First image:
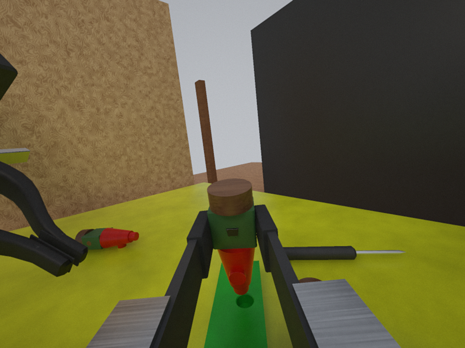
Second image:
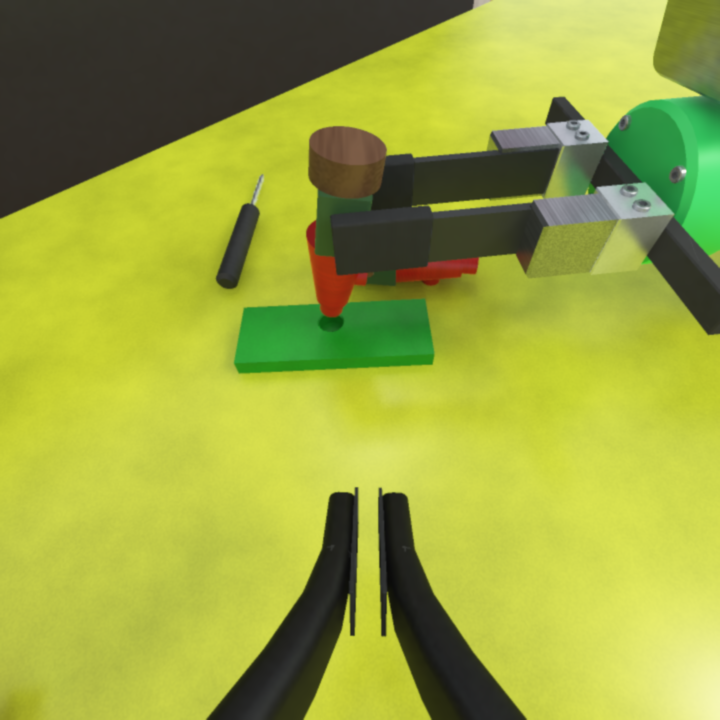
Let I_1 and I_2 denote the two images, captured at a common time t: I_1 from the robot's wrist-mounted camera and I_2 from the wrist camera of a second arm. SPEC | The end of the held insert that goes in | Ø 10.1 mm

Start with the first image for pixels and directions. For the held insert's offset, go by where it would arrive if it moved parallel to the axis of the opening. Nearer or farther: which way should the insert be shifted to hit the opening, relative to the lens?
Farther

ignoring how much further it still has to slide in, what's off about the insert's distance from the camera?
it's too close

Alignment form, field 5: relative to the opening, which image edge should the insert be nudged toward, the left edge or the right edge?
Right edge

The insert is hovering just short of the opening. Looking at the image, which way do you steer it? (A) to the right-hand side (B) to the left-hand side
A

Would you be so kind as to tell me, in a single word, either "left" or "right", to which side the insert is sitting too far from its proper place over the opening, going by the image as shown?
left

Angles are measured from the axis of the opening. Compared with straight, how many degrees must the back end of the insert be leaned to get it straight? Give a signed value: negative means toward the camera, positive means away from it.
+10°
